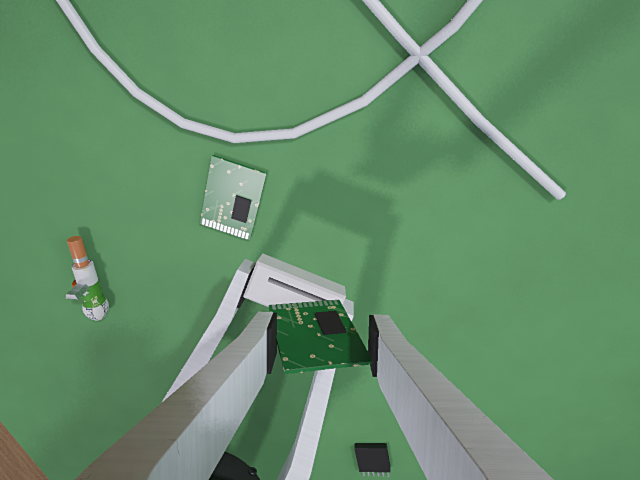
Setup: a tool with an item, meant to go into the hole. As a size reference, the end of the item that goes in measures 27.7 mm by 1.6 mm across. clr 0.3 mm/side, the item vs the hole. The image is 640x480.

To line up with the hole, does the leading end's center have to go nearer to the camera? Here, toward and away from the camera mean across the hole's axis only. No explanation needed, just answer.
Yes
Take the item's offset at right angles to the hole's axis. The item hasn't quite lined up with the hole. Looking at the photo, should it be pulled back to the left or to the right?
It should be pulled back to the left.
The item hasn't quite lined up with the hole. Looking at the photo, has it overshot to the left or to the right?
It has overshot to the right.
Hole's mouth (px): x=300, y=291
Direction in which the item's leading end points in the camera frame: [-0.22, -0.36, 0.90]
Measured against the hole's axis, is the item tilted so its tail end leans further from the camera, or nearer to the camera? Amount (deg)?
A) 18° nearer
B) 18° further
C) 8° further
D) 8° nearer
C
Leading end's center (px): x=304, y=303
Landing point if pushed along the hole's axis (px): x=306, y=295
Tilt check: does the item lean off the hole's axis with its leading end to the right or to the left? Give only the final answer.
Left
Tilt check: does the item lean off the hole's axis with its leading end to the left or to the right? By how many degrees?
Left, 17°
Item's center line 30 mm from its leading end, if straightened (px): x=298, y=333
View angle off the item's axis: 32°
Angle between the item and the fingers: 19°
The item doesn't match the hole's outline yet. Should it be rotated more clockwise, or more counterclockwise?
It should be rotated more clockwise.
